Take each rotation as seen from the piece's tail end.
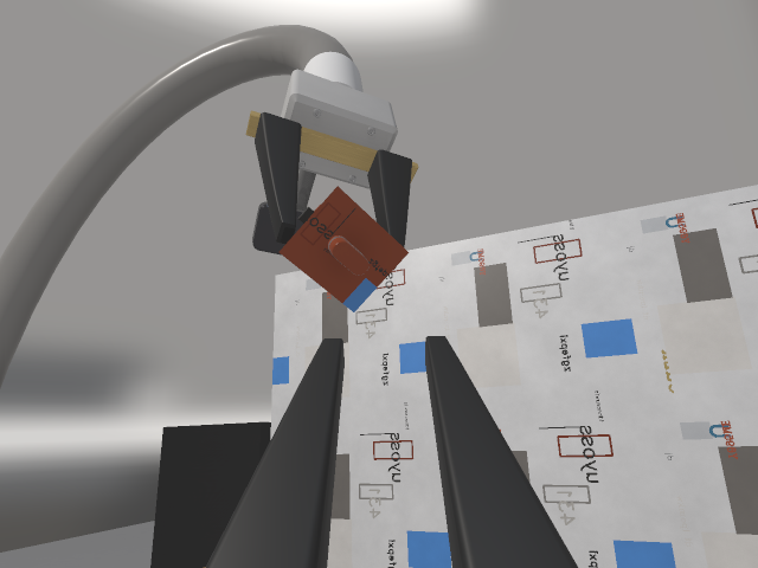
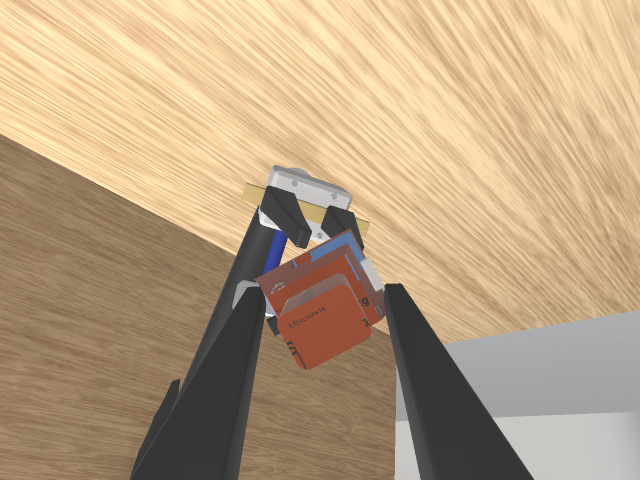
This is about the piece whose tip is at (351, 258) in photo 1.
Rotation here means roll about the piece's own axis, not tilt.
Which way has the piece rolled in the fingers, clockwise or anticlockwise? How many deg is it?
27° anticlockwise

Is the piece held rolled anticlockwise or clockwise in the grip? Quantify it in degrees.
27° anticlockwise

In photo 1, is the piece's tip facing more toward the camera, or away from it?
toward

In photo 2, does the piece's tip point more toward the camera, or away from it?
away
